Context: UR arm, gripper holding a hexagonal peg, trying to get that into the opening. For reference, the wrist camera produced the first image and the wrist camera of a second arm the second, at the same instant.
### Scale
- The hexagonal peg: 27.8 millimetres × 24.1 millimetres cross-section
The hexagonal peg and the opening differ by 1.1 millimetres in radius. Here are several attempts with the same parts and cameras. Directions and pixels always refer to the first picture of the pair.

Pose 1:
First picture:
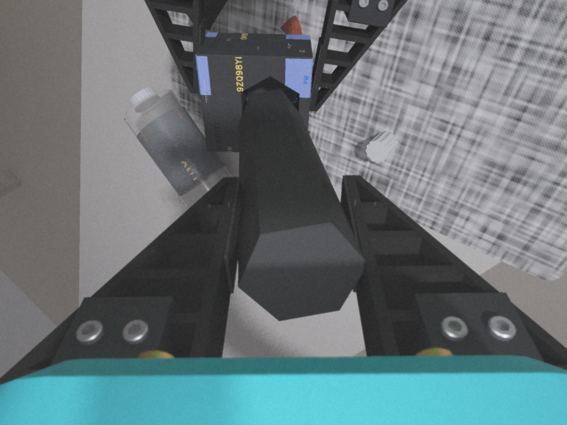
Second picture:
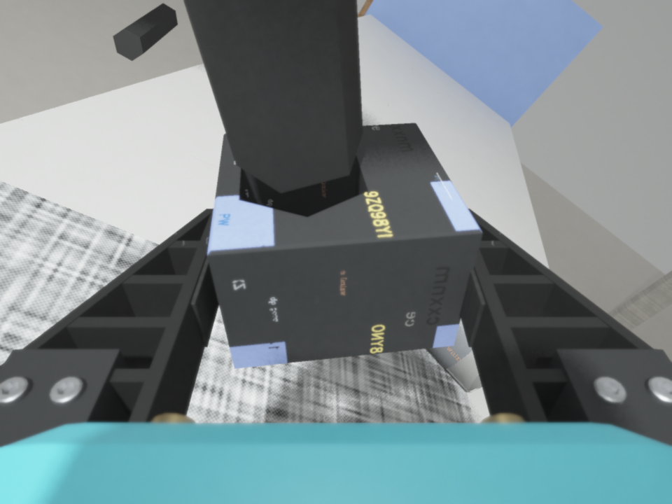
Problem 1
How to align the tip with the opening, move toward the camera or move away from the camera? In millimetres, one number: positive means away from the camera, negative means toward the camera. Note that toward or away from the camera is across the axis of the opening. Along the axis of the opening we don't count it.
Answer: -2.0
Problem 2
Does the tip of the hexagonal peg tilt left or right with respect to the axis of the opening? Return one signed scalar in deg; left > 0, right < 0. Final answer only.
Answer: 5

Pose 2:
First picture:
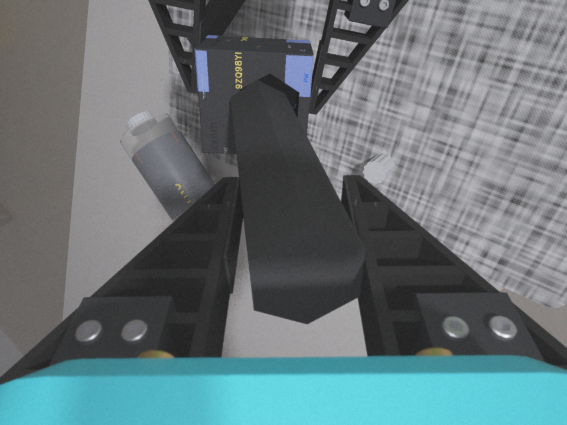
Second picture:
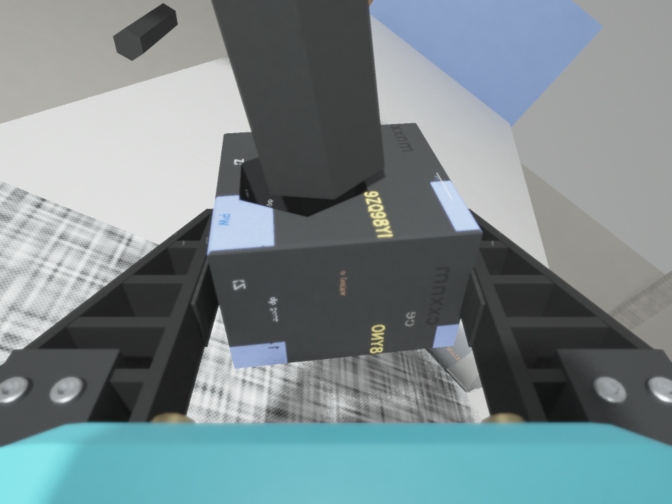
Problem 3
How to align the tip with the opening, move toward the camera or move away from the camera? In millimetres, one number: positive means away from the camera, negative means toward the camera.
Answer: -1.7
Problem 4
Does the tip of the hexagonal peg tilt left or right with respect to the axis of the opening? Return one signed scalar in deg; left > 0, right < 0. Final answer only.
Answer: 9

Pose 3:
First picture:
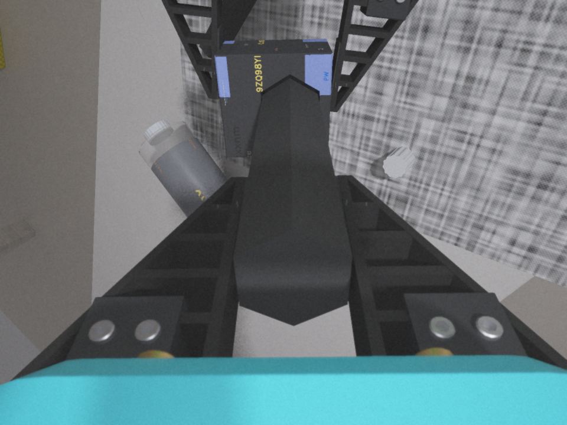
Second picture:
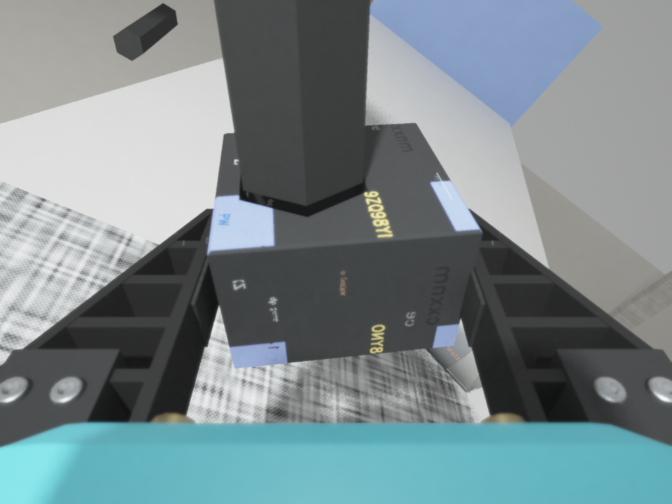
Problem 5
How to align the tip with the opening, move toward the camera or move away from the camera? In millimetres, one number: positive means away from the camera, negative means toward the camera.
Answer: 0.0
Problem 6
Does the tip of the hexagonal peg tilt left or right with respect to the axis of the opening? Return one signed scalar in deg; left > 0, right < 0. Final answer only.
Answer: 0

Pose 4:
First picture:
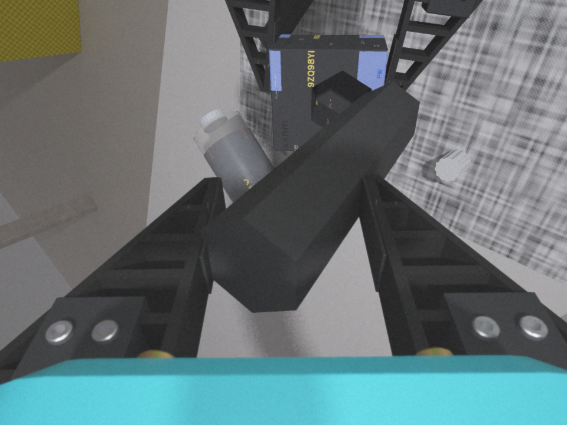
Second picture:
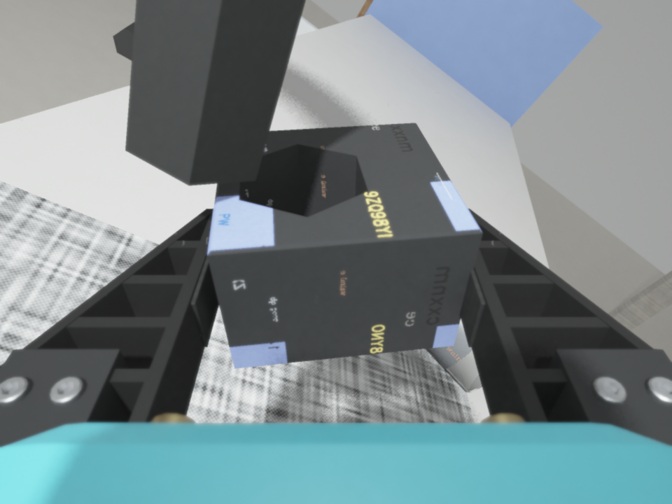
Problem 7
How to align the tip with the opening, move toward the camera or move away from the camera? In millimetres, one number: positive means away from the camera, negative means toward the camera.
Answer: -3.5
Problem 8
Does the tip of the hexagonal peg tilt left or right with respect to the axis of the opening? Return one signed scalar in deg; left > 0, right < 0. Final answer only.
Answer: -19
